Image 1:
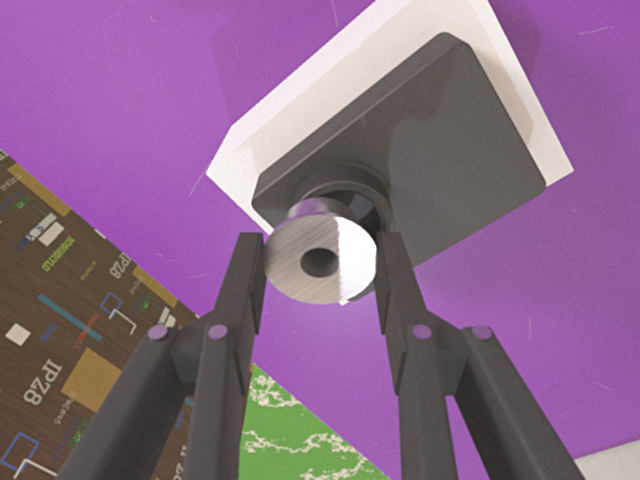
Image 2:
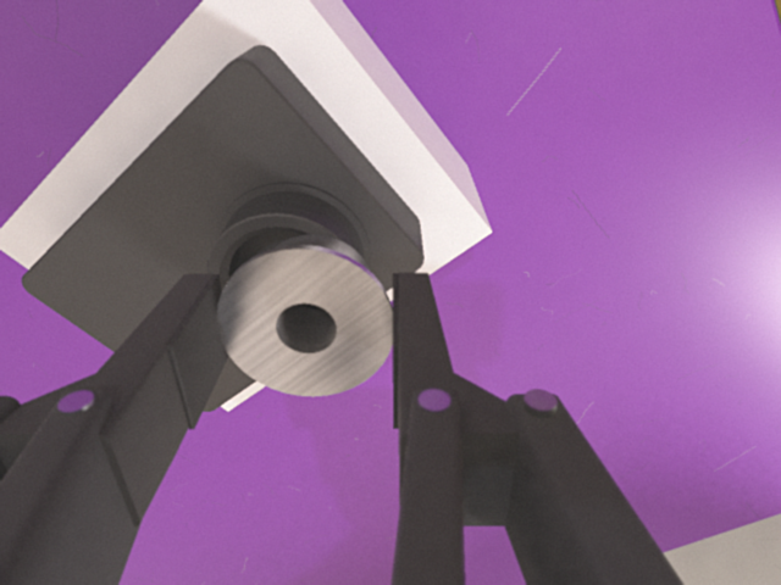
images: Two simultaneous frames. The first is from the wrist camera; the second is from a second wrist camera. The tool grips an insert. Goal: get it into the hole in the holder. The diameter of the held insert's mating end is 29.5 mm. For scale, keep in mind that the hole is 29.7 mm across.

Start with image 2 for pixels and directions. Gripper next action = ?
Tilt the insert's tail end 3 degrees farther from the camera, pivoting on its leading end. Shift the insert 7.9 mm left and 2.7 mm farther from the camera. Then guide it straight in.
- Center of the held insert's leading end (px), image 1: (320, 230)
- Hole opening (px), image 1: (342, 229)
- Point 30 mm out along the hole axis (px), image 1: (345, 278)
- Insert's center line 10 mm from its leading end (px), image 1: (320, 246)
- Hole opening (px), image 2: (284, 285)
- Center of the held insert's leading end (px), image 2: (316, 286)
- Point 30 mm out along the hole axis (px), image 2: (260, 361)
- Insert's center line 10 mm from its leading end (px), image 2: (311, 307)
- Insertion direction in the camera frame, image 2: [0.00, -0.55, 0.84]
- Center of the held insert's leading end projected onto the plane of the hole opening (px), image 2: (316, 284)
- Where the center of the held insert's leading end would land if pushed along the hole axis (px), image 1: (320, 229)

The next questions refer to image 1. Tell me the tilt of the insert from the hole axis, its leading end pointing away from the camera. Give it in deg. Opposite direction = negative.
-3

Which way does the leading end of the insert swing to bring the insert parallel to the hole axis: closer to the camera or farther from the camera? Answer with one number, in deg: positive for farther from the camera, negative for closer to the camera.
3
